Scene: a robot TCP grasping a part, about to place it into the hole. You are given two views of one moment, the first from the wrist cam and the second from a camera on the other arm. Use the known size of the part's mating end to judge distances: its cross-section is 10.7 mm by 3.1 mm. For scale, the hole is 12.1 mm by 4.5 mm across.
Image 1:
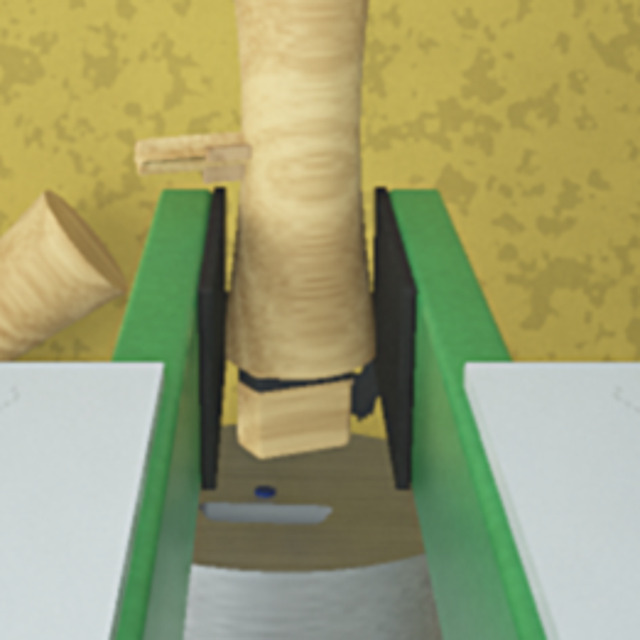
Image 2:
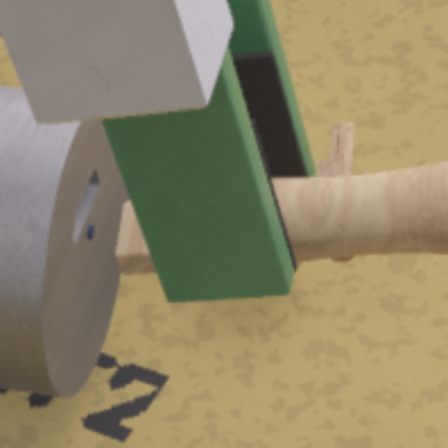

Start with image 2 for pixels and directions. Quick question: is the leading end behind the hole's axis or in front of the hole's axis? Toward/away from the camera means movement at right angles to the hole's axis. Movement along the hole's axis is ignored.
in front
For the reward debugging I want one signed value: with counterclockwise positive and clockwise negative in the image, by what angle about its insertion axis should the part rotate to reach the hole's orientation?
-17°
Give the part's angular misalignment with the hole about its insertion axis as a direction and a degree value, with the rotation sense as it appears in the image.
anticlockwise 17 deg
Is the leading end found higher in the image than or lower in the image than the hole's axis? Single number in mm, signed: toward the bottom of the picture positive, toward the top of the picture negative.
3
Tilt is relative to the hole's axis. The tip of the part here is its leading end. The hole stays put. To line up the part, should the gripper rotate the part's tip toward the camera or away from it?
Rotate the tip 8° toward the camera.
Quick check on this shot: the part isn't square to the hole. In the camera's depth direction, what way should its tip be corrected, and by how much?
Toward the camera, 8°
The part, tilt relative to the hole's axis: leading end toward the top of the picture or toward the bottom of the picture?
down
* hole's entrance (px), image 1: [264, 513]
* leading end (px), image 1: [299, 443]
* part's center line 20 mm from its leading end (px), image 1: [300, 234]
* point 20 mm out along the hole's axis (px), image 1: [271, 287]
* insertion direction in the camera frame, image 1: [-0.03, 1.00, 0.01]
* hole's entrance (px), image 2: [86, 202]
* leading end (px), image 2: [123, 234]
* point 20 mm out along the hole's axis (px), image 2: [236, 221]
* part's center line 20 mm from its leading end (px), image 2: [272, 222]
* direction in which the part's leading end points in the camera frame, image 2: [-0.95, 0.09, 0.29]
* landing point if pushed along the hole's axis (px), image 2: [81, 229]
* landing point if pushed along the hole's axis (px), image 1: [297, 506]
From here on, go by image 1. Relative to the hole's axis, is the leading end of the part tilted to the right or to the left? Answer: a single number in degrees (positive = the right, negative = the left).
1
